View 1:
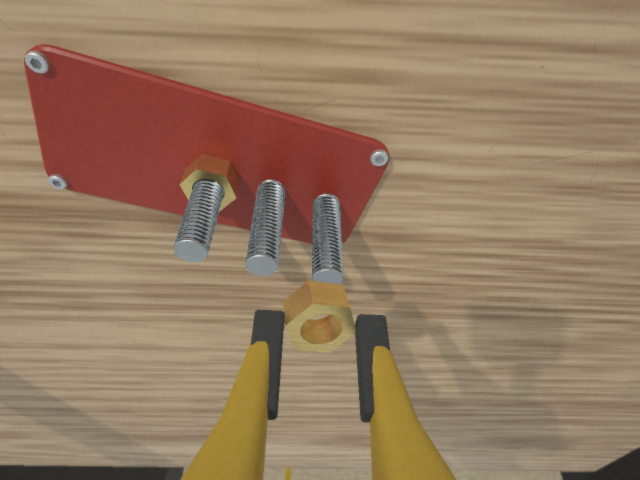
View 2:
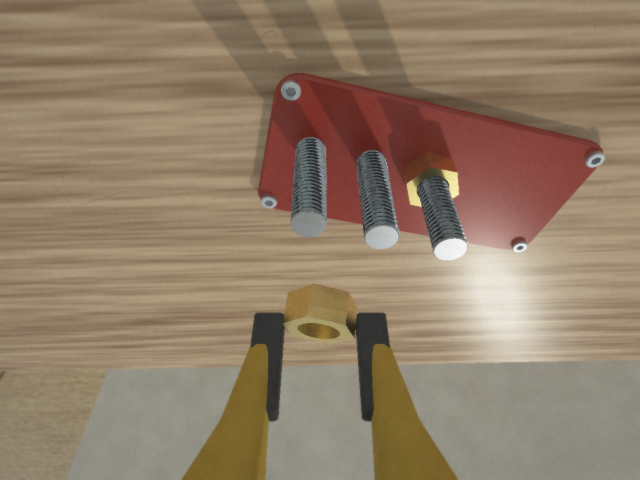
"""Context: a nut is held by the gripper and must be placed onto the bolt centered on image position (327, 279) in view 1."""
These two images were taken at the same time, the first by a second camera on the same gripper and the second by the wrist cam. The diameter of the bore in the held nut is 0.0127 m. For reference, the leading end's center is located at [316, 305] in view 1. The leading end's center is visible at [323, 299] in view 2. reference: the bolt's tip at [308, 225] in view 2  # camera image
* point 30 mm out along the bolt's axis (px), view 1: [328, 354]
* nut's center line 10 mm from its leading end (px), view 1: [321, 328]
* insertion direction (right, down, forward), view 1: [0.00, -0.72, 0.69]
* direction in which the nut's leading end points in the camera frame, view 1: [-0.16, -0.57, 0.81]
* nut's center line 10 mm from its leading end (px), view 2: [318, 330]
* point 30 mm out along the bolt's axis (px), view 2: [306, 303]
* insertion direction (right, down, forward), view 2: [0.00, -0.72, 0.69]
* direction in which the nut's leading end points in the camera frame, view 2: [0.14, -0.84, 0.53]
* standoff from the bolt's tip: 20 mm
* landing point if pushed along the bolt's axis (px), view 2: [323, 251]
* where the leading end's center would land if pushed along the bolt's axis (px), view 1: [317, 256]
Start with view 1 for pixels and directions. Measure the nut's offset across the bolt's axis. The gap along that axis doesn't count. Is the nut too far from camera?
No
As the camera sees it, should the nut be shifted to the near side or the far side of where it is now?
the far side
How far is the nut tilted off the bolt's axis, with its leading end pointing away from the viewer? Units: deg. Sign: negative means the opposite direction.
11
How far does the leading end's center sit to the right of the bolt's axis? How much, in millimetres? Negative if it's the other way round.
-4
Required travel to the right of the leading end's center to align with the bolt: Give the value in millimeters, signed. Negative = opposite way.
4
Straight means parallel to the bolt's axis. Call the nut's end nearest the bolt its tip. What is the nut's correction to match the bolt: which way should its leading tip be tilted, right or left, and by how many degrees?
Right, 9 degrees
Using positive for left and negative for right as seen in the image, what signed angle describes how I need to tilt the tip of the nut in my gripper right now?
-9°
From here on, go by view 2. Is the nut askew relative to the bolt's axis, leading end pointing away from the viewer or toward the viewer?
toward
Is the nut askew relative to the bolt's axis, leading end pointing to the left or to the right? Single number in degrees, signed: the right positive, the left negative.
8
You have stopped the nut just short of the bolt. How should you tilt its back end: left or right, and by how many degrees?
Right, 8°
